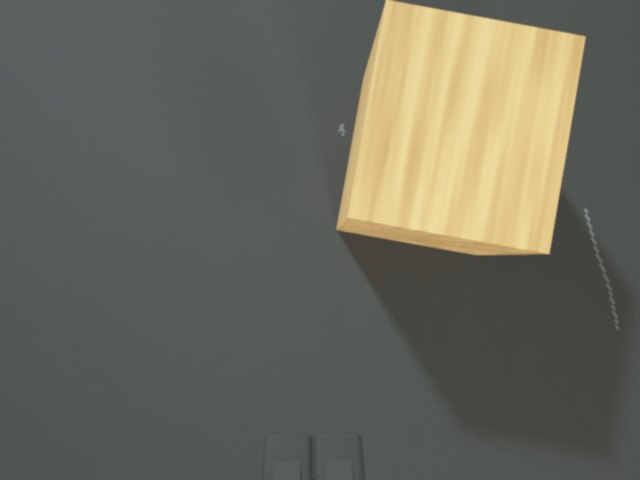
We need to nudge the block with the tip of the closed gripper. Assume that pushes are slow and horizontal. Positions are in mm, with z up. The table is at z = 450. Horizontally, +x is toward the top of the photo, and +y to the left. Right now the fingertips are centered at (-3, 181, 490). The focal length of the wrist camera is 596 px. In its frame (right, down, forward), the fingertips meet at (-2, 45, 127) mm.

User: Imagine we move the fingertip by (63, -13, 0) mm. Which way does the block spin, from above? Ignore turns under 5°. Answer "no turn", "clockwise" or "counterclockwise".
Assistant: clockwise

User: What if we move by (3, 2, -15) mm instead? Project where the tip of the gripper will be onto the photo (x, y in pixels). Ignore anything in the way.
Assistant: (302, 417)
